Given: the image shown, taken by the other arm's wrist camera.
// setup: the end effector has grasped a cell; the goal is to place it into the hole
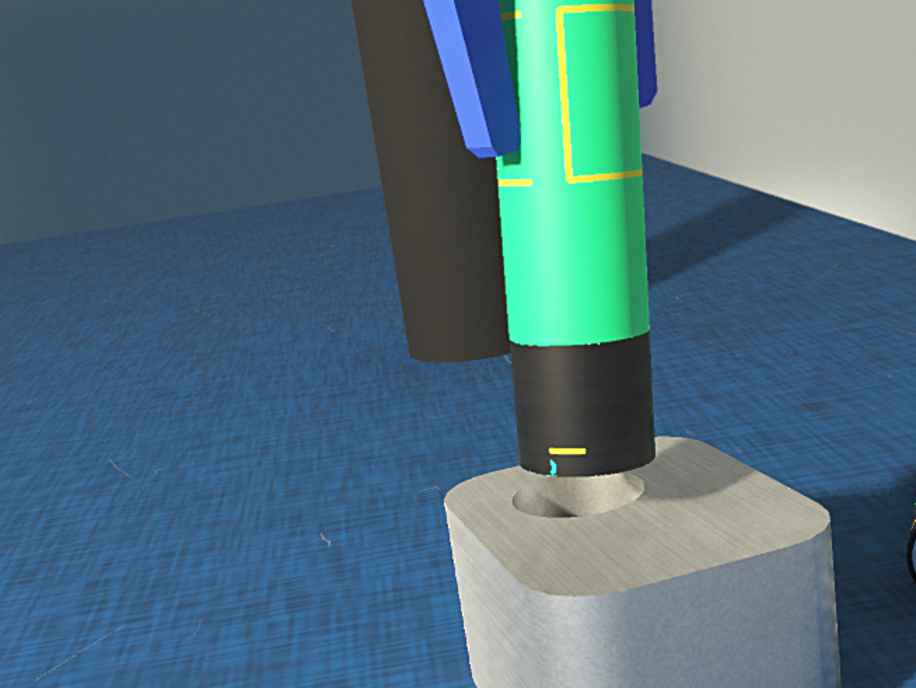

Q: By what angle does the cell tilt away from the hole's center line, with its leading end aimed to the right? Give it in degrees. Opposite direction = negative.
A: -4
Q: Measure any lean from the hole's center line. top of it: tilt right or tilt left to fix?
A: left
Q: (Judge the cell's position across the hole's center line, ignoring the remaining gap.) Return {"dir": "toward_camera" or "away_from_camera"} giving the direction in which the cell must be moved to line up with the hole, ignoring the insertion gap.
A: {"dir": "away_from_camera"}
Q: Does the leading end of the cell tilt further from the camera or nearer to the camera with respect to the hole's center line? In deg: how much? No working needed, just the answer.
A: Nearer, 4°
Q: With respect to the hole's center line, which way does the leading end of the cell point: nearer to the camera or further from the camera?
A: Nearer
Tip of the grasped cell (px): (587, 460)
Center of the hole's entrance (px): (578, 492)
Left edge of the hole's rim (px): (512, 500)
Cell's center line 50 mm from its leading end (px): (567, 126)
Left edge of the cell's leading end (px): (519, 465)
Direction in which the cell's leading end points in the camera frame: [0.07, 0.97, 0.23]
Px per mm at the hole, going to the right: 6.0
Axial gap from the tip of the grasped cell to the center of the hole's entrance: 10 mm
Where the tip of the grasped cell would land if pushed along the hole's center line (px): (594, 520)
